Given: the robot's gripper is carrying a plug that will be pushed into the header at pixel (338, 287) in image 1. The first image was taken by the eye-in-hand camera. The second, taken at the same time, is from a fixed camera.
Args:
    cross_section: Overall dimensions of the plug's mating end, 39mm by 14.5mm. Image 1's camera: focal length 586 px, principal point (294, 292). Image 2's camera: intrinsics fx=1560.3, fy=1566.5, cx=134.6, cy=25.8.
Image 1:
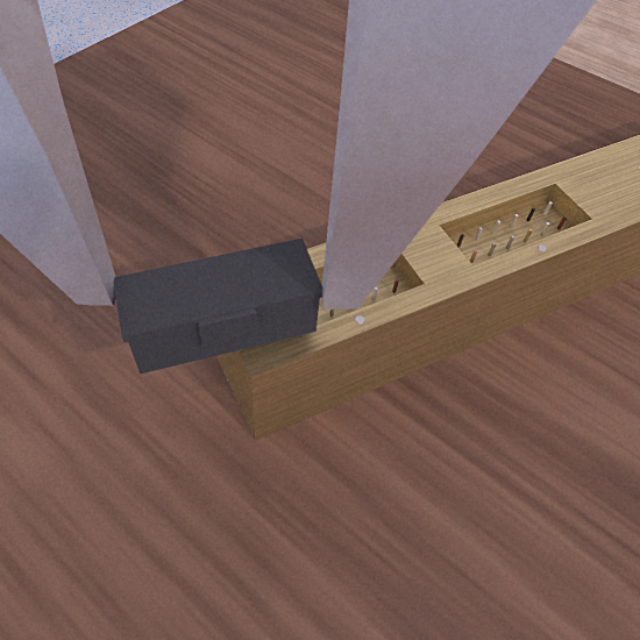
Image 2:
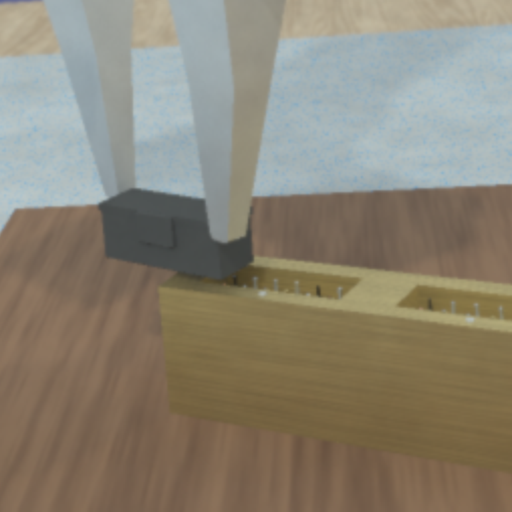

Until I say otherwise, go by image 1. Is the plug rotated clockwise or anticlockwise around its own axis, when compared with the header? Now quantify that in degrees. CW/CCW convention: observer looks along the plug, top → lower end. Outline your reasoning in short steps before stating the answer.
Across its lower end, its midline runs from (135, 346) to (306, 306)
Matched to the header, that would run from (138, 357) to (301, 297)
So it's rolled about 9° clockwise
Answer: 9 degrees clockwise
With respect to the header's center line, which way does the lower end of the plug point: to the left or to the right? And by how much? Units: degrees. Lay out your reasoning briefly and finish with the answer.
Lower end at (223, 326)
10 mm back along its center line: (220, 299)
If it were straight, that would be at (220, 299)
The difference has a component of 0.0 px to the right
At about 4.76 px/mm, that's 0.0 / 4.76 = 0.0 mm
Its top leans asin(0.0 / 10) = 0° that way
Answer: 0 degrees
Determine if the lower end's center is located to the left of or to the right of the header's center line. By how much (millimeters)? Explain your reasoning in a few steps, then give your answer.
Lower end at (223, 326), header at (338, 287)
Gap along the axis ≈ 2.3 mm
Pushed straight in, it lands at (224, 331)
Its miss has a component of 113.3 px to the left
Scale that way ≈ 4.26 px/mm
Offset = 113.3 / 4.26 = 26.6 mm
Answer: 26.6 mm left
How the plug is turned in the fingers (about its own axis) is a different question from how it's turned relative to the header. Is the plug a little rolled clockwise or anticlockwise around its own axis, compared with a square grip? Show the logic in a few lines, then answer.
Across its lower end, its midline runs from (135, 346) to (306, 306)
Square in the fingers, that would run from (135, 324) to (310, 327)
So it's rolled about 17° anticlockwise
Answer: anticlockwise
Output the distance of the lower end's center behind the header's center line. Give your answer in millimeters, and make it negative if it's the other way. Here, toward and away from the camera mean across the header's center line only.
-13.4
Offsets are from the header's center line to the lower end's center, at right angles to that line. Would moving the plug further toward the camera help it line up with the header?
No
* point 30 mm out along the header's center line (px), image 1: (352, 197)
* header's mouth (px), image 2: (280, 280)
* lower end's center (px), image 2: (178, 260)
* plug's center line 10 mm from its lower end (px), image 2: (175, 224)
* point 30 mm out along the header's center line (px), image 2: (272, 167)
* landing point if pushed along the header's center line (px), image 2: (179, 268)
